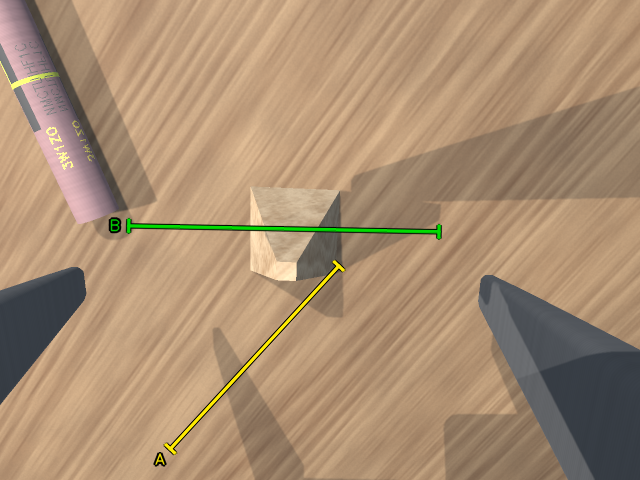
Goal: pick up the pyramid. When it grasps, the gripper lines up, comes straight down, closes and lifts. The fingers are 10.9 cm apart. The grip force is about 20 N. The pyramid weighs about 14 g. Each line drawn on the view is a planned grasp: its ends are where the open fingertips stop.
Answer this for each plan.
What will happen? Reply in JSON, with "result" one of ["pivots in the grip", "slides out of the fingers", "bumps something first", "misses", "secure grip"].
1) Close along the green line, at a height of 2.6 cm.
{"result": "secure grip"}
